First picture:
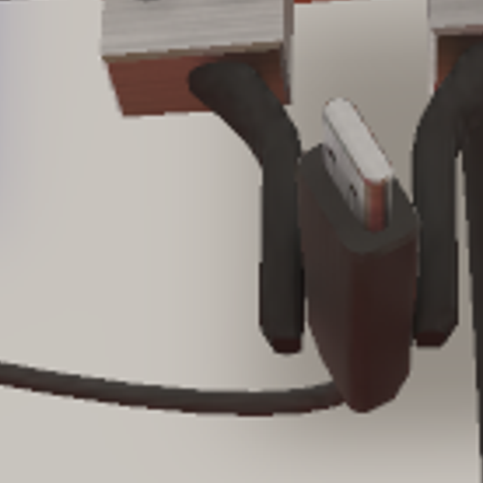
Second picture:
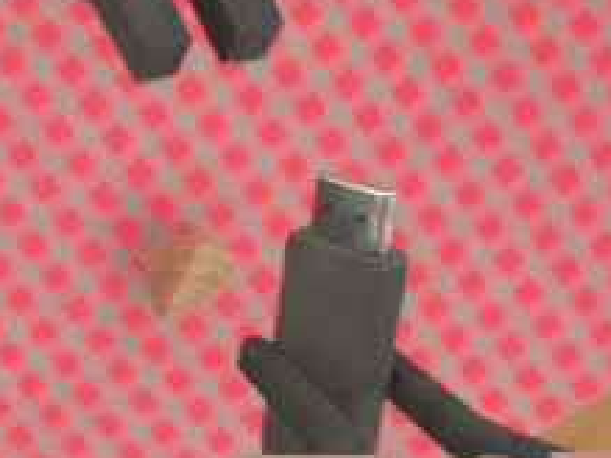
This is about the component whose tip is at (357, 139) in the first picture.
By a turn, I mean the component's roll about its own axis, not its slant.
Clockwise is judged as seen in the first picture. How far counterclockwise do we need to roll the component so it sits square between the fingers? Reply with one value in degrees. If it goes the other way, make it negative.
-27
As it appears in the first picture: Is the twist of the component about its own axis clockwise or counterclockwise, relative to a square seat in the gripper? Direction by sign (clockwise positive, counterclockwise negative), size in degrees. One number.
-27
